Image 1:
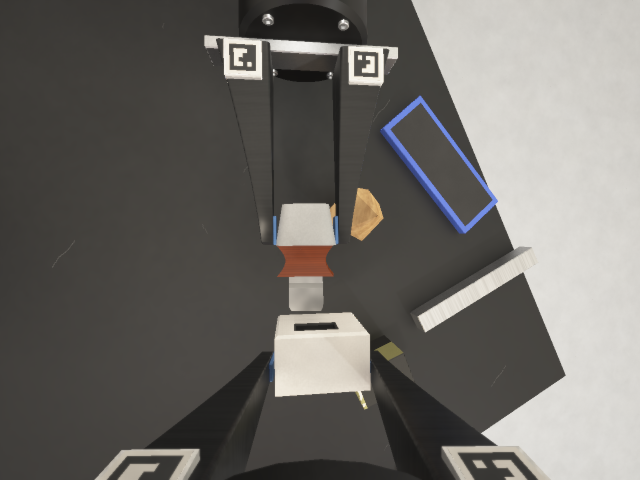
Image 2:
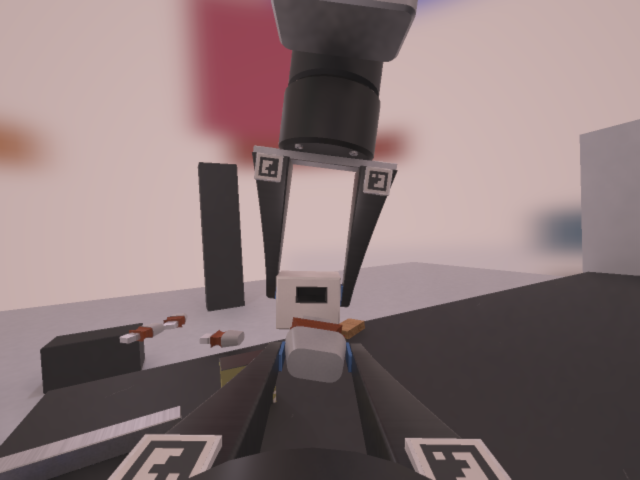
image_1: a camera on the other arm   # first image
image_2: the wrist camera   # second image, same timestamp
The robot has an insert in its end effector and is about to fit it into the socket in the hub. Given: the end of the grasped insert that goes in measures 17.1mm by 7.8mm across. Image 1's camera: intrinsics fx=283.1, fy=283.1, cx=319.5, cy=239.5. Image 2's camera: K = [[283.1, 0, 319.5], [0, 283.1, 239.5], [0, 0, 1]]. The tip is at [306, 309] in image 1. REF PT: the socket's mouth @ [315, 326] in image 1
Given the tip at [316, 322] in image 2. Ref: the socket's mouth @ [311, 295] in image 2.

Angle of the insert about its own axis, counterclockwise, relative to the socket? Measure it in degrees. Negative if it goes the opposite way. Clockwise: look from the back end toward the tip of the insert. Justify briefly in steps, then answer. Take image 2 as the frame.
Across its tip, its midline runs from [304, 320] to [328, 324]
Matched to the socket, that would run from [303, 322] to [328, 323]
So it's rolled about 8° clockwise
Answer: -8

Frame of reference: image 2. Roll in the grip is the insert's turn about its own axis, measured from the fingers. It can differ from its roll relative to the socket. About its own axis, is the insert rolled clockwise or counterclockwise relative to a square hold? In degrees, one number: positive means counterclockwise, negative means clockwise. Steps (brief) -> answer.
Across its tip, its midline runs from [304, 320] to [328, 324]
Square in the fingers, that would run from [303, 322] to [328, 323]
So it's rolled about 8° clockwise
Answer: -8

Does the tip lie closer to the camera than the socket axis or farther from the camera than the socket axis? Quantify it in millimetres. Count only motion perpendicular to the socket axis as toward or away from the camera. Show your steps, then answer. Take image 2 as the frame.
Image 2: tip at [316, 322], socket at [311, 295]
Image 1: tip at [306, 309], socket at [315, 326]
Let g be the gap along the axis, d the offset away from image 2's camera, and s the offset to the right in image 2
s ≈ 3.7 mm
In image 2 it looks 16.6 mm out along the axis: 0.24 g + 0.97 d - 0.04 s = 16.6
In image 1 it looks 8.7 mm out along the axis: 0.95 g + 0.3 d - 0.02 s = 8.7
Solving: g = 4.1 mm, d = 16.3 mm
Answer: 16.3 mm farther

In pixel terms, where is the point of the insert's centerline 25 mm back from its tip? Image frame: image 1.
[306, 261]

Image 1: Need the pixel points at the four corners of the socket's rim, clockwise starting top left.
[295, 324], [333, 322], [336, 328], [296, 330]

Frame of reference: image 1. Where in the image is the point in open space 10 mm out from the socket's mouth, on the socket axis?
[315, 304]

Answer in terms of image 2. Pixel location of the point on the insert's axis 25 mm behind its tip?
[315, 338]

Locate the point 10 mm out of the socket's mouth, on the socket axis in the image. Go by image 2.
[311, 299]

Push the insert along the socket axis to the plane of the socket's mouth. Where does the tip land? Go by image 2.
[316, 320]

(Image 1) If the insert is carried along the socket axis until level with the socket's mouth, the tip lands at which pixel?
[306, 316]

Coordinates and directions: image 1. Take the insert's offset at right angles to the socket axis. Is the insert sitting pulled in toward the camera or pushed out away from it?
Pushed out away from the camera, 16.1 mm.

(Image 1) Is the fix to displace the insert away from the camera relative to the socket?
No
